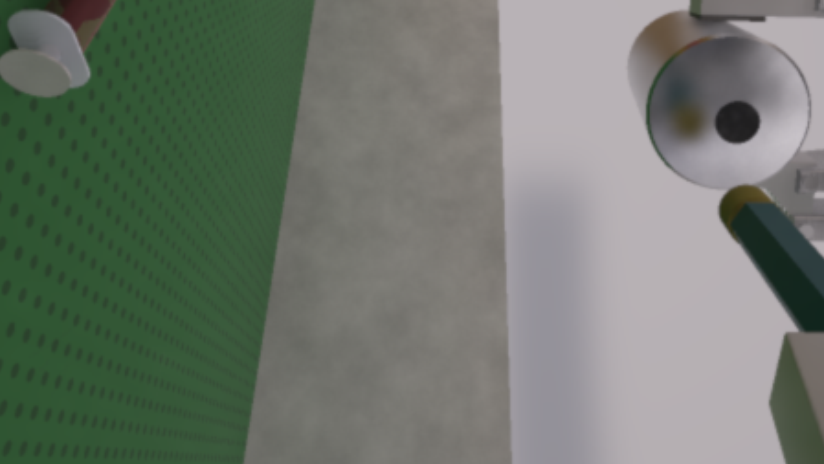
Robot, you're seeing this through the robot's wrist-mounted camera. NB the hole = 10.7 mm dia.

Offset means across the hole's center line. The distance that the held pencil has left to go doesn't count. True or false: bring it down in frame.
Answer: False
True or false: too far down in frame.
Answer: True
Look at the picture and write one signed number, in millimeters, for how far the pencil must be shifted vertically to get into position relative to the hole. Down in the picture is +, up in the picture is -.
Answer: -9.5 mm
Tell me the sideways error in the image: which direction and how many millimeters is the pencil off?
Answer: Left, 5.4 mm
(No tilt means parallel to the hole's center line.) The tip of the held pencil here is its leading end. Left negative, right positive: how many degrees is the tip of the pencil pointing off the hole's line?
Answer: -3.6°
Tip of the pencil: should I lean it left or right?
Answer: Right.
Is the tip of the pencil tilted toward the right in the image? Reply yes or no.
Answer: no
